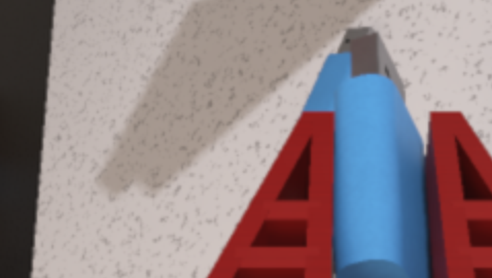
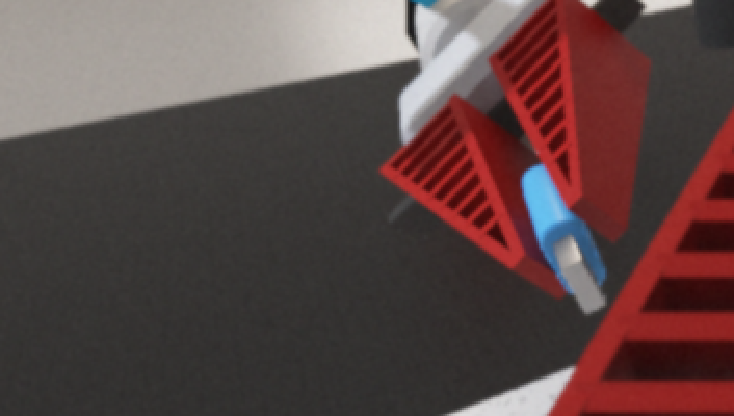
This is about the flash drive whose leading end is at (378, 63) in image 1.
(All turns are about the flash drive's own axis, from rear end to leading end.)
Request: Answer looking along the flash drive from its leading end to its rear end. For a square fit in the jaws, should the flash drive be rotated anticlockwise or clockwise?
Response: anticlockwise

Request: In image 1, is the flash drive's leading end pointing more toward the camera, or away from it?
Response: away

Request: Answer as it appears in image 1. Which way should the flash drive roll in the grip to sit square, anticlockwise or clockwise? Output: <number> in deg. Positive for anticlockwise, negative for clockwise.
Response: -22
